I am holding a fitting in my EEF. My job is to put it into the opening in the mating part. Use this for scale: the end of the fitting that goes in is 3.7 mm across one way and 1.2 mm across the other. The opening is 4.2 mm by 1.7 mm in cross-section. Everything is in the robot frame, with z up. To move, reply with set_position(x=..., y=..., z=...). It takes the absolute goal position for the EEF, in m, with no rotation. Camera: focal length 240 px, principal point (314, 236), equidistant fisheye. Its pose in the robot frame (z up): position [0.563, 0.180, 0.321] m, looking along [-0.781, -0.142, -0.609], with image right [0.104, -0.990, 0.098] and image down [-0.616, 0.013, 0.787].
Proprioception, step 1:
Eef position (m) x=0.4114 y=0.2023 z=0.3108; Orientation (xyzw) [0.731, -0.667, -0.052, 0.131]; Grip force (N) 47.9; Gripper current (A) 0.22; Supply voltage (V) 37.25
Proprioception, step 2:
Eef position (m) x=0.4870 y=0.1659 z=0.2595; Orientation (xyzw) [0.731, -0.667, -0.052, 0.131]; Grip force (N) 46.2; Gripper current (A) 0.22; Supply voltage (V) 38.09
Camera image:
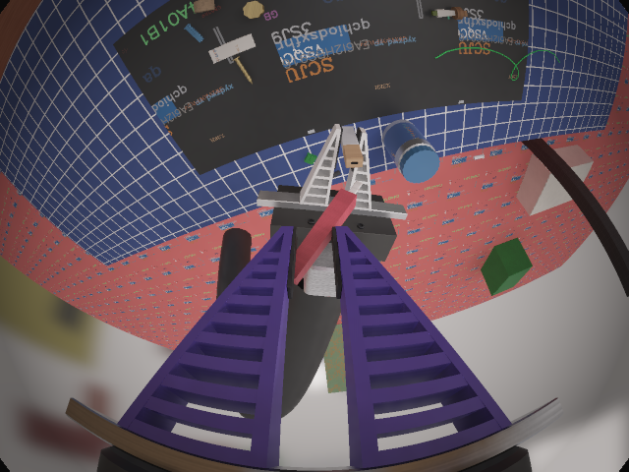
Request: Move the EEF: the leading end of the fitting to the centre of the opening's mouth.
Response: set_position(x=0.4902, y=0.1664, z=0.2471)
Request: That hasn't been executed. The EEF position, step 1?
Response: x=0.4114 y=0.2023 z=0.3108
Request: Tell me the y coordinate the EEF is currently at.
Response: 0.1659 m
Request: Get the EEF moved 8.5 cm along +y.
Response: set_position(x=0.4870, y=0.2509, z=0.2595)
